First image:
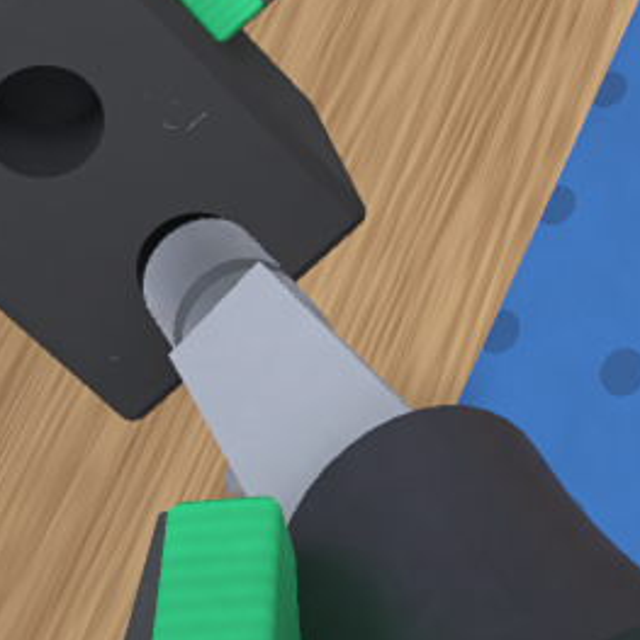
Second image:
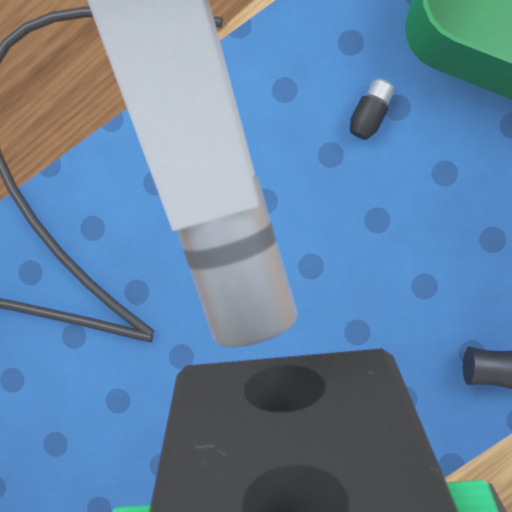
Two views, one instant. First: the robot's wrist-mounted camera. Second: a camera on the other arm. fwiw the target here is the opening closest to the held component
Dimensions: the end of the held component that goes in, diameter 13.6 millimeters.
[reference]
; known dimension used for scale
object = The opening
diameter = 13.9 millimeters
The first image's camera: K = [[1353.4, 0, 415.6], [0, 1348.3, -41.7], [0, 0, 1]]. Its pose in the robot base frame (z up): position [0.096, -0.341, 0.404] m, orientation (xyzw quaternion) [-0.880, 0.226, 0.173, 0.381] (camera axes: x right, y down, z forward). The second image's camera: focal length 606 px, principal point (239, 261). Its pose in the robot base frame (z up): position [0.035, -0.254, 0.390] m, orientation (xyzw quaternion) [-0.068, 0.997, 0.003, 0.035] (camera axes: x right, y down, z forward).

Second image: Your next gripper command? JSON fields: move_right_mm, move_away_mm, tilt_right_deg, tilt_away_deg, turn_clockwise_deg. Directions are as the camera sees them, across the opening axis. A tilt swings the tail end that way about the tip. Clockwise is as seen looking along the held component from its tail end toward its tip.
{"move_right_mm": 3.5, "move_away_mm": 4.0, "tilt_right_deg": 10, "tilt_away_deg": -7, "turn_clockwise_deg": 0}
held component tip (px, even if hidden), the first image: (201, 275)
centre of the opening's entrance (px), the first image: (193, 265)
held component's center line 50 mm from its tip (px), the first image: (390, 513)
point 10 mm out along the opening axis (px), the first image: (200, 302)
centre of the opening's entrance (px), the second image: (284, 387)
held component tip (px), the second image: (255, 327)
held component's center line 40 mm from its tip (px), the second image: (174, 66)
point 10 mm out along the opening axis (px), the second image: (279, 335)
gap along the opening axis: 14.1 mm
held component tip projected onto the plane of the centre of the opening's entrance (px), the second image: (264, 403)
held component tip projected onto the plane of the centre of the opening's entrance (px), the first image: (192, 224)

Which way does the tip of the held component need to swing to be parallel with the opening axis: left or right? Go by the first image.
right

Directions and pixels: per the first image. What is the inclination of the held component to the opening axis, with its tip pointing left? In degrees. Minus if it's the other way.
+13
